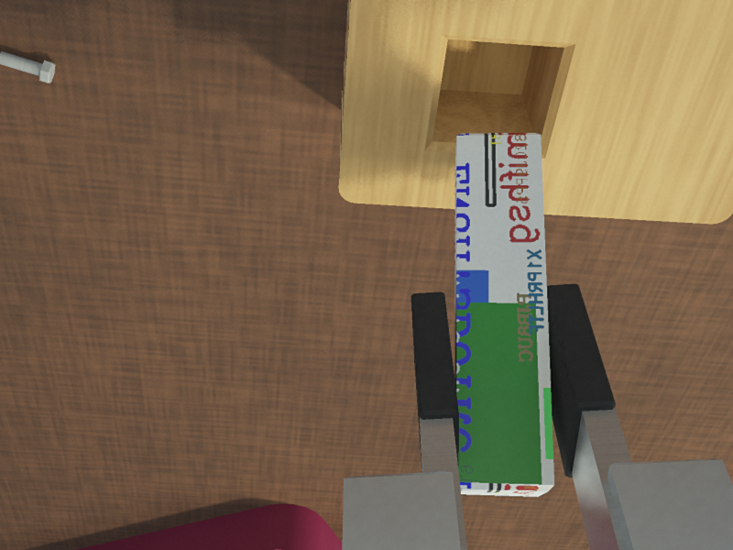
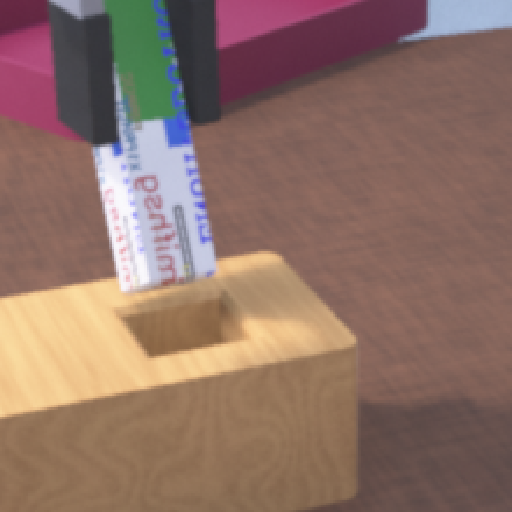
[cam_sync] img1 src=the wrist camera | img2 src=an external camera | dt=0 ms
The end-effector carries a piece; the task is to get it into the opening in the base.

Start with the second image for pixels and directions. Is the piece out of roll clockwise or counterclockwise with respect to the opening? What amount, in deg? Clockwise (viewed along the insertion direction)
Counterclockwise, 9°
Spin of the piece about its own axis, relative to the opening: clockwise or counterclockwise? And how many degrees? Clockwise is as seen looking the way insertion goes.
Counterclockwise, 9°
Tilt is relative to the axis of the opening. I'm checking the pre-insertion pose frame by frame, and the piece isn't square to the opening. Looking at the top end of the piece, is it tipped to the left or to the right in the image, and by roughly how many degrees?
To the left, about 8°
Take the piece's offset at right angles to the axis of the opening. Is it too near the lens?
No
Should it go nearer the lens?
Yes
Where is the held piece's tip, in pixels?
(170, 285)
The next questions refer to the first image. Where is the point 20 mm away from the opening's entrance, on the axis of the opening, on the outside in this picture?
(511, 157)
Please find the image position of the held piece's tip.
(495, 150)
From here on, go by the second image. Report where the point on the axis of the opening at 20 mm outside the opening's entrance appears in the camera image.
(182, 232)
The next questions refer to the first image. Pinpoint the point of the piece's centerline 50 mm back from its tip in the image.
(500, 407)
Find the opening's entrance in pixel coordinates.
(496, 100)
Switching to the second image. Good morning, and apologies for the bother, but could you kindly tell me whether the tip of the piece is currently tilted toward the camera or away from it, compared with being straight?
Toward
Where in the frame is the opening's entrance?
(186, 322)
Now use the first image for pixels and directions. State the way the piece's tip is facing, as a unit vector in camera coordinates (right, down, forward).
[0.04, -0.95, 0.32]
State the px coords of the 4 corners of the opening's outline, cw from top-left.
(448, 42), (565, 51), (539, 152), (432, 145)
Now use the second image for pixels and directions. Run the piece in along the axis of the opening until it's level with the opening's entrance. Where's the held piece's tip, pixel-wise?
(171, 306)
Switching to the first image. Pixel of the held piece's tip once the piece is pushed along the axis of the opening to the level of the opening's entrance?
(492, 136)
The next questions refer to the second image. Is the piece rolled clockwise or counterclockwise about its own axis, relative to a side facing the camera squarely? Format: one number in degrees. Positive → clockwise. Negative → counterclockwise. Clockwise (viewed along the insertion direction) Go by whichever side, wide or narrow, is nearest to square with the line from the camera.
-24
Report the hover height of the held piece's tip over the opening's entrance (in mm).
5 mm
